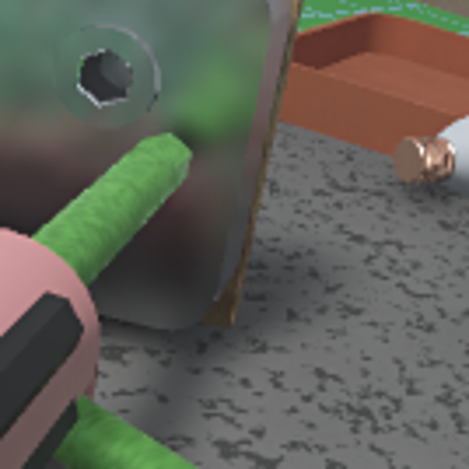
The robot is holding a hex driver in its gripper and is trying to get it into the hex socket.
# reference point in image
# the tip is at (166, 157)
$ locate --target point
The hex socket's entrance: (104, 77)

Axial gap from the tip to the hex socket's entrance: 3.7 mm
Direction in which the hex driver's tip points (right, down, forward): [-0.01, -0.29, 0.96]
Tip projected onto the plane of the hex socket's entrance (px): (172, 151)
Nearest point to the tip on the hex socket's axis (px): (96, 82)
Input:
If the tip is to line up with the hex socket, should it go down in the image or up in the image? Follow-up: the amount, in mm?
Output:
12.0 mm up
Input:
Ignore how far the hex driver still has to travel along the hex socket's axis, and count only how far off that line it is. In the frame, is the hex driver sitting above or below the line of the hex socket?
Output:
Below
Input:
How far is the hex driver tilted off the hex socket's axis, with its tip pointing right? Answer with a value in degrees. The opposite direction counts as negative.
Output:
-1
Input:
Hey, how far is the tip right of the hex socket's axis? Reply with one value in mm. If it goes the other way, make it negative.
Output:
+9.7
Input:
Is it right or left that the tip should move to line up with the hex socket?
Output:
Left
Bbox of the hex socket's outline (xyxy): [78, 51, 130, 103]
